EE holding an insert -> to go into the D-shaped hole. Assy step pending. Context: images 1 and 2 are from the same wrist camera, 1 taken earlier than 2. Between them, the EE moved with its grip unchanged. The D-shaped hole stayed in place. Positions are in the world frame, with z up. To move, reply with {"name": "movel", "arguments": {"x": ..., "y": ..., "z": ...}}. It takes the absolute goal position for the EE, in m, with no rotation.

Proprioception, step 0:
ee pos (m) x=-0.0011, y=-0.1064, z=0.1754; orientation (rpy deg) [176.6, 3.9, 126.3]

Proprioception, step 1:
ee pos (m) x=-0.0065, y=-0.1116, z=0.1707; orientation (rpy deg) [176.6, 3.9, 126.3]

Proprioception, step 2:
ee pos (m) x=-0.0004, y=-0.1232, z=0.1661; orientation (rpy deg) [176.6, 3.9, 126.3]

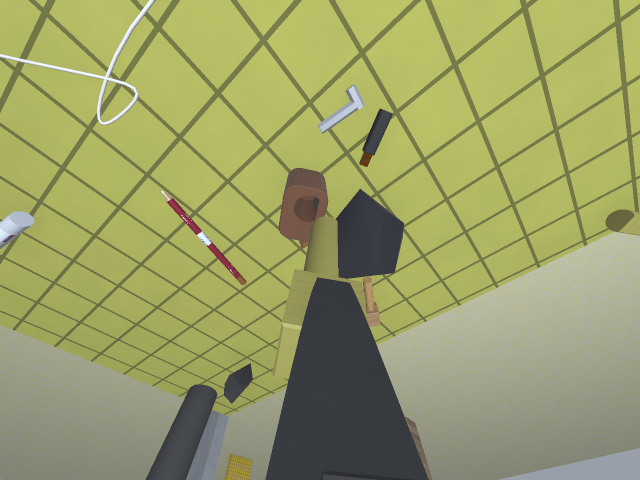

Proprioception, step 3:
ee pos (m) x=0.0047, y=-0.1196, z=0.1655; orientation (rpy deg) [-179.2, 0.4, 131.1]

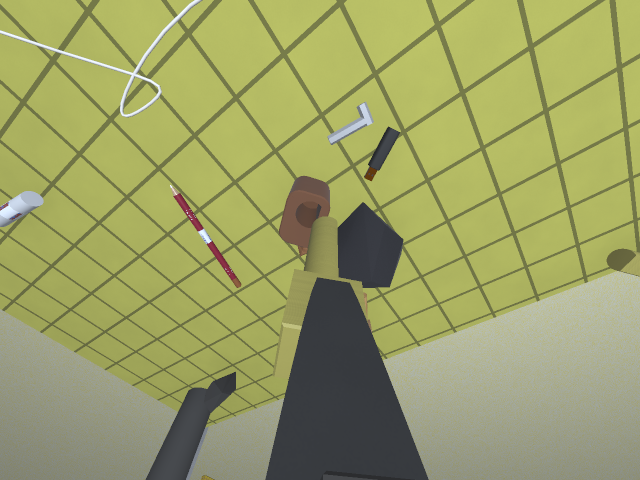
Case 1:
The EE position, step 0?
x=-0.0011, y=-0.1064, z=0.1754
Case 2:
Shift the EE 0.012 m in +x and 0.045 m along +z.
{"name": "movel", "arguments": {"x": 0.0167, "y": -0.1196, "z": 0.2105}}
